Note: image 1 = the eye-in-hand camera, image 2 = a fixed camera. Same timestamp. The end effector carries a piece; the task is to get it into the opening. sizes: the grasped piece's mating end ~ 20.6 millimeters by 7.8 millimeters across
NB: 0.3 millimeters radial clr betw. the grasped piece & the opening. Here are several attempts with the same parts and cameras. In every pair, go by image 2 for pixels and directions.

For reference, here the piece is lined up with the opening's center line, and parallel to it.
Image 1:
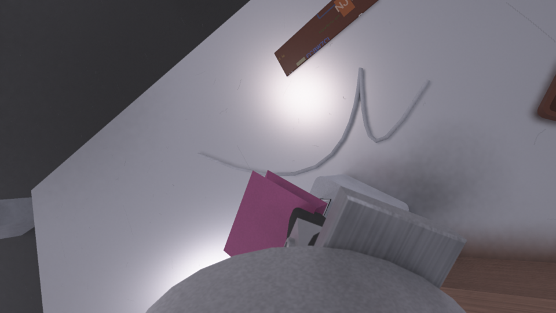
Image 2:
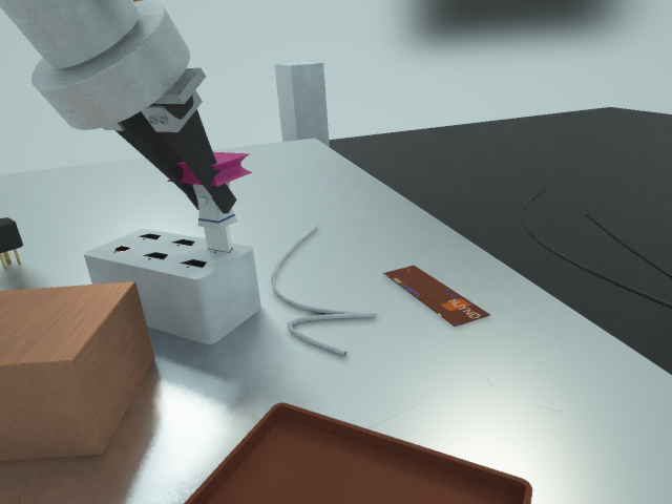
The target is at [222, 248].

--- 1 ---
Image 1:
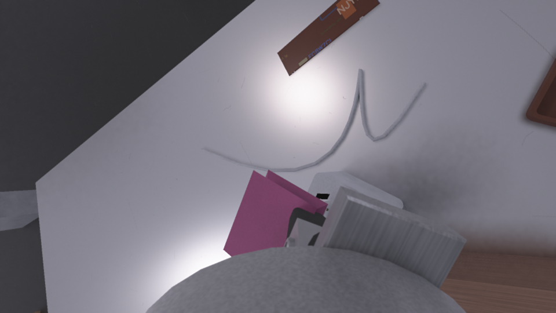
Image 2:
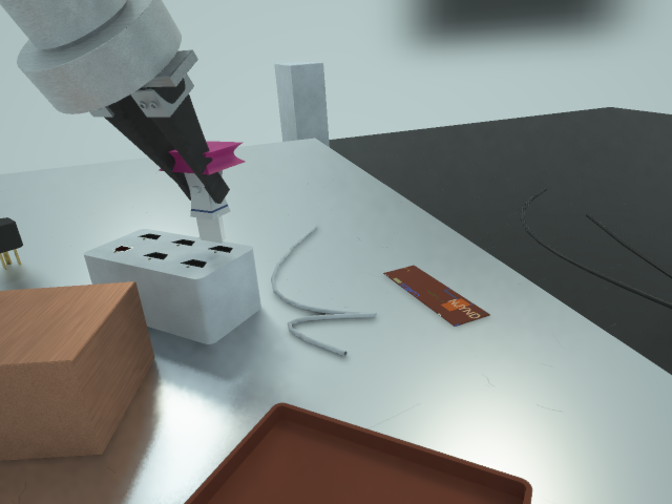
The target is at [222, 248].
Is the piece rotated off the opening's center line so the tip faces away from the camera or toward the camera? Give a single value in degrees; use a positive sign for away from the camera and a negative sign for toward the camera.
0

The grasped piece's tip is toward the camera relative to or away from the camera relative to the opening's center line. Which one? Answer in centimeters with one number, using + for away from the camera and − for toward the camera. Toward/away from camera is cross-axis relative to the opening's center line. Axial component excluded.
-0.3

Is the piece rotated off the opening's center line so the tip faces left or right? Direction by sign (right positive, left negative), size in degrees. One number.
0

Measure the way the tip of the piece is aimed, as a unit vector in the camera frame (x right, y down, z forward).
[0.07, 0.92, 0.39]

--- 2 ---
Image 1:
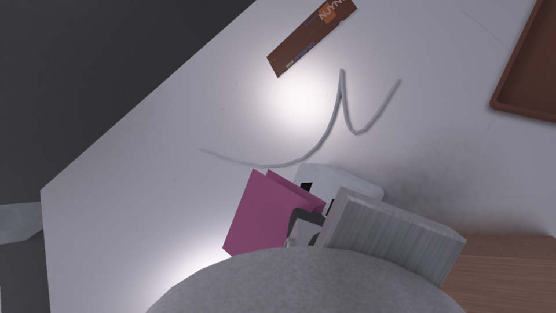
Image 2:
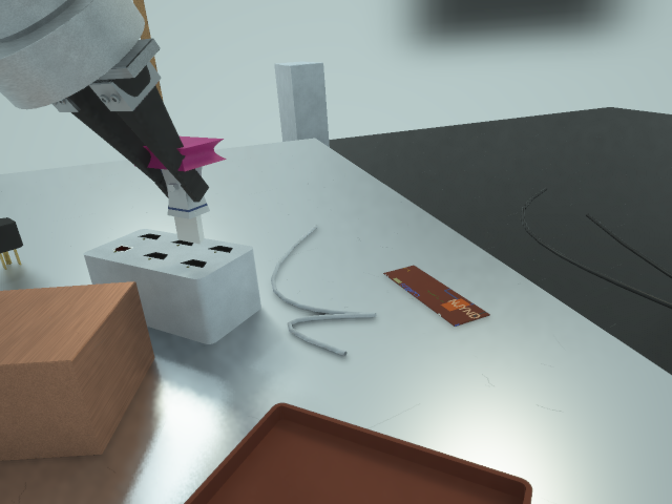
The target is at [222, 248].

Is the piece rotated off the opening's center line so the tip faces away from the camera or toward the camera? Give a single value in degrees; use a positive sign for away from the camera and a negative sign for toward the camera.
0

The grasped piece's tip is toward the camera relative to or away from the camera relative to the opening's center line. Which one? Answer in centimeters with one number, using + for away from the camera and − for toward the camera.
-1.5

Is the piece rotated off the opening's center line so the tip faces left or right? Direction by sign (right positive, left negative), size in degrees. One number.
-1

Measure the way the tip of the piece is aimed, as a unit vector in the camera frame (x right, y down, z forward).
[0.05, 0.92, 0.38]
